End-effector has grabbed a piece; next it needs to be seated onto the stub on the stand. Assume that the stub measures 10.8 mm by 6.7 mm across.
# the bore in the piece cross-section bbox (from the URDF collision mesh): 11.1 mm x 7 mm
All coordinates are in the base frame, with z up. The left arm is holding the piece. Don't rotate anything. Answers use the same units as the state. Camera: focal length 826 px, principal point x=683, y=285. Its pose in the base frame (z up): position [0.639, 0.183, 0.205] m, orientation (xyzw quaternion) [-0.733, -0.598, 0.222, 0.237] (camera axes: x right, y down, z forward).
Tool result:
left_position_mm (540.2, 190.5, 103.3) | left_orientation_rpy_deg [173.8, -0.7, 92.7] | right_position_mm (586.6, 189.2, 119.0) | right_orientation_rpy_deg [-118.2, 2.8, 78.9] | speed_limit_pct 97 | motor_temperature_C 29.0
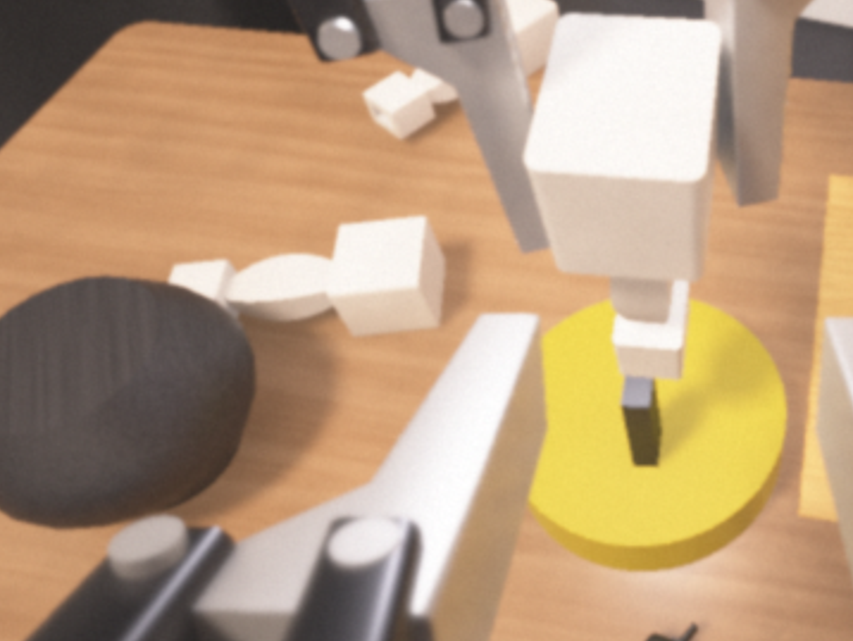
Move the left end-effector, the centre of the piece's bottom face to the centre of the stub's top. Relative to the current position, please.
(3.6, -5.7, -11.6)
